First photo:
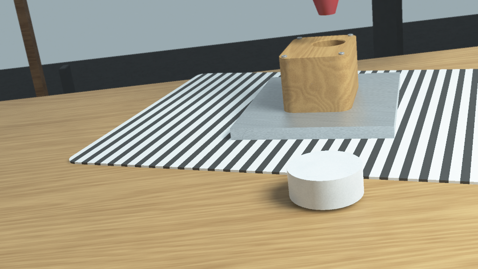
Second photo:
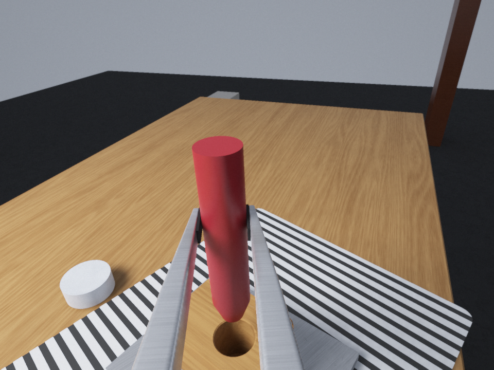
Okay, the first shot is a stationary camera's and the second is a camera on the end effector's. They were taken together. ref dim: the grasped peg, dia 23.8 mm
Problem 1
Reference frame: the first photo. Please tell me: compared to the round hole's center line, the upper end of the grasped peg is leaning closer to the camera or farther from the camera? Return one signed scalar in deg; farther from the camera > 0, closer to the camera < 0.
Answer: 0.1
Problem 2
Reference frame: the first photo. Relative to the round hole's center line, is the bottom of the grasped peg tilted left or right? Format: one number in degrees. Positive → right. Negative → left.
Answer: 0.1
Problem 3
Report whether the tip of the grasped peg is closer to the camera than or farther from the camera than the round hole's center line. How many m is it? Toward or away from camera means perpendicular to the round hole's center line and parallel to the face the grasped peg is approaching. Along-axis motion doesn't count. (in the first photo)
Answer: 0.0007 m farther
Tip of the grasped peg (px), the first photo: (327, 13)
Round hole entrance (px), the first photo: (328, 42)
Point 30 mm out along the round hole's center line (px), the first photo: (325, 8)
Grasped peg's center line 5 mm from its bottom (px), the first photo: (326, 8)
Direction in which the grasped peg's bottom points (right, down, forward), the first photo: [0.12, 0.93, 0.34]
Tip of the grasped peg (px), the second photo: (232, 312)
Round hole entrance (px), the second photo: (234, 336)
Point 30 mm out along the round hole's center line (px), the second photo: (231, 306)
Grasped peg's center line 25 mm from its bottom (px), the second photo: (230, 285)
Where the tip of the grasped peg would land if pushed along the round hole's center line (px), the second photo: (234, 337)
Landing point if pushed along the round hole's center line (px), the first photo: (328, 42)
